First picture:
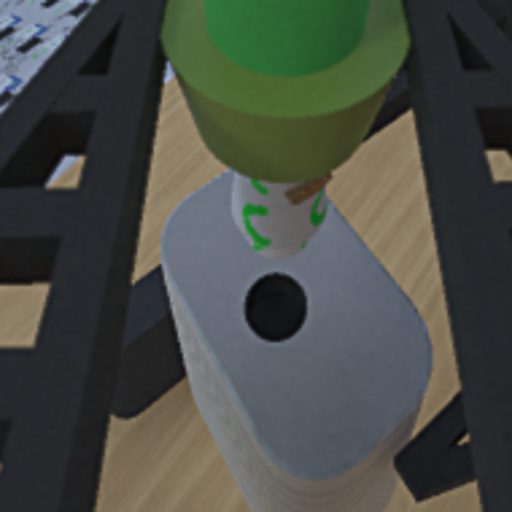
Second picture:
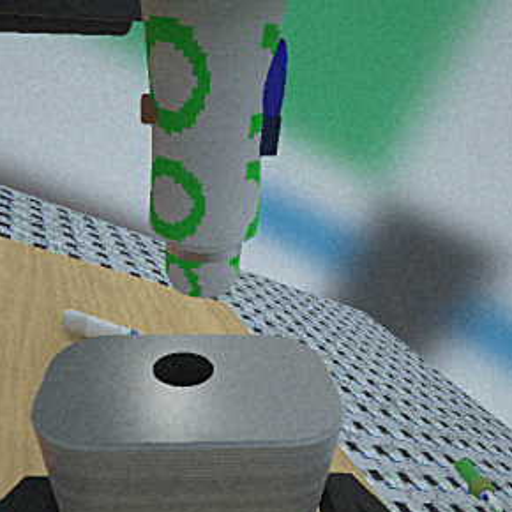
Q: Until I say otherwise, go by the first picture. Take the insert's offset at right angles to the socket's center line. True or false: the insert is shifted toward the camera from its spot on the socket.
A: False

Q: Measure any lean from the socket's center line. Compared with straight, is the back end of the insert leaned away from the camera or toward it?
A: Away from the camera

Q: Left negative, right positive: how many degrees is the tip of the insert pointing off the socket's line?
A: -2°
